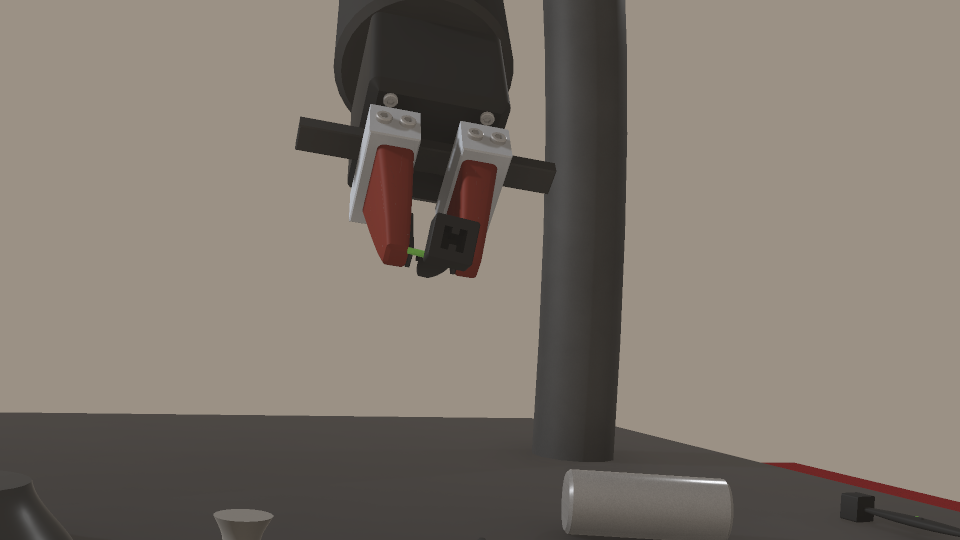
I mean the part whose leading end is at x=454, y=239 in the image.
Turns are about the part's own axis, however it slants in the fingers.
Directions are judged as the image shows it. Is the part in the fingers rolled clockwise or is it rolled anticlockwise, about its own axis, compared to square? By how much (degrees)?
Clockwise, 4.8°
